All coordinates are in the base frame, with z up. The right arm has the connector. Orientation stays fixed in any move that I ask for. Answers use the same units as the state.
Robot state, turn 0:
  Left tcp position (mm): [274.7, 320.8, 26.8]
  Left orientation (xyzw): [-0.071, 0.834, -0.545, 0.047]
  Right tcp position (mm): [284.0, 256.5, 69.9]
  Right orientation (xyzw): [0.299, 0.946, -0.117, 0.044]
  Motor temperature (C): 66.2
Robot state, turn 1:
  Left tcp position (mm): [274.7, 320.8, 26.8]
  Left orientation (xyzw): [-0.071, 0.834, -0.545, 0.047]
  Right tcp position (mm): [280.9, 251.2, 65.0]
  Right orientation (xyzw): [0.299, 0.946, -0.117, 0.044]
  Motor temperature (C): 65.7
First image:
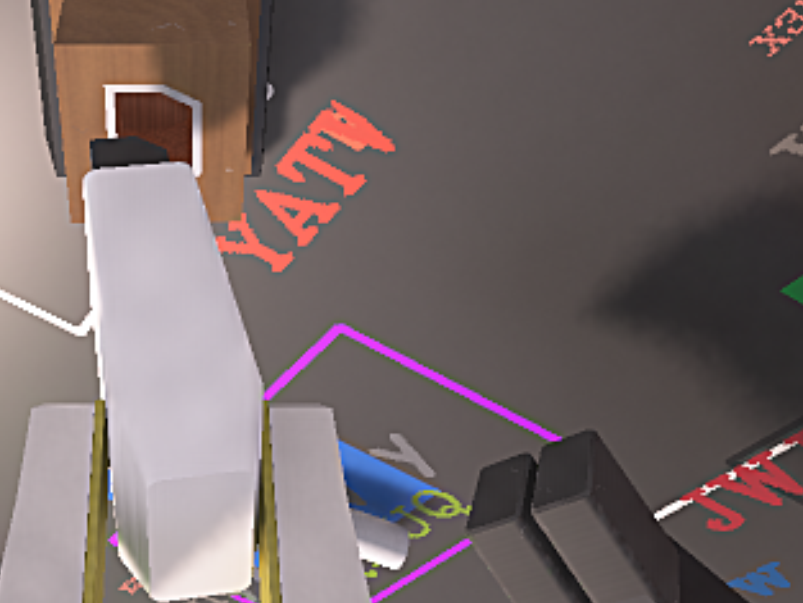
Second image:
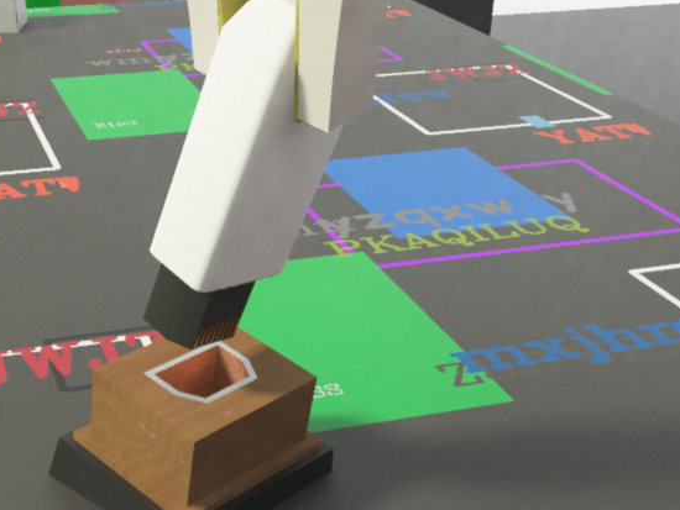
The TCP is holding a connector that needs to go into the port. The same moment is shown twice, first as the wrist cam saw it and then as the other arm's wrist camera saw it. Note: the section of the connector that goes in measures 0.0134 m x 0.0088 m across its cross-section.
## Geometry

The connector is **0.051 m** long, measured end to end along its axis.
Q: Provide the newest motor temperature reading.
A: 65.7 C
